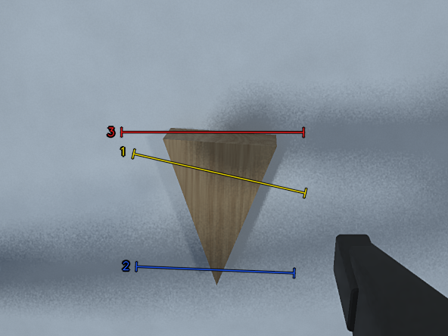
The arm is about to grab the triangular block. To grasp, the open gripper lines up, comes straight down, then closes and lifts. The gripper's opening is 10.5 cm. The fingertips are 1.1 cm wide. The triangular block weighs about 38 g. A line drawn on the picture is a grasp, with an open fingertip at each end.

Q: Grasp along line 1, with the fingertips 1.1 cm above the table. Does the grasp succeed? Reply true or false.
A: true
